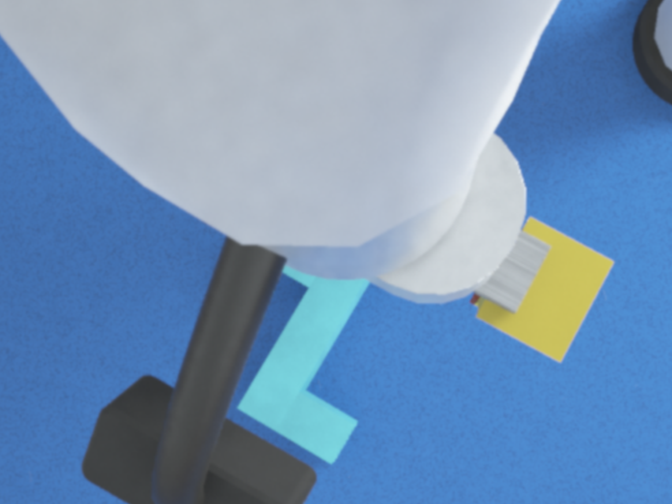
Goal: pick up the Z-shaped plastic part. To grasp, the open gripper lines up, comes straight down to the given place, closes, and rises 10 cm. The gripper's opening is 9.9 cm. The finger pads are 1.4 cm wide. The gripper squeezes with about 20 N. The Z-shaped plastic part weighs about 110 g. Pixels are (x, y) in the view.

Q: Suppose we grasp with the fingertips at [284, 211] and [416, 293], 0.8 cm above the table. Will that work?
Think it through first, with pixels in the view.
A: Way in: clear.
The fingers overlap it by 1.7 cm from their tips.
They meet a corner or a slope.
That's too steep for friction to hold.
Answer: No.
